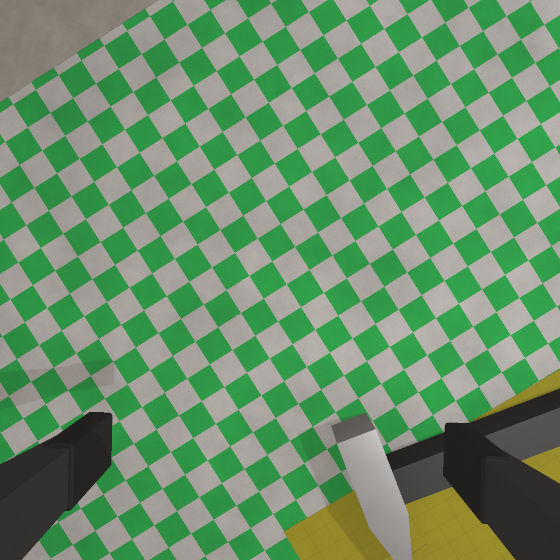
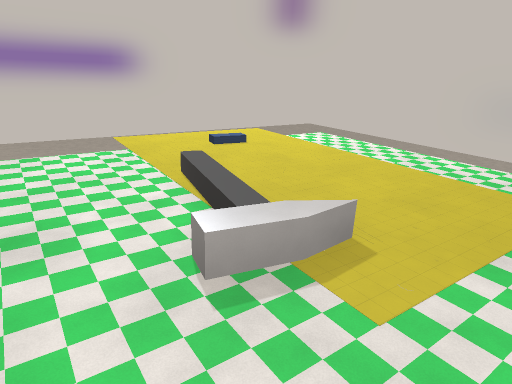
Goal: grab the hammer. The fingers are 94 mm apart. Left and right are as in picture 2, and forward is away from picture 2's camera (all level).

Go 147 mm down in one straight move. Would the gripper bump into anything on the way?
No.
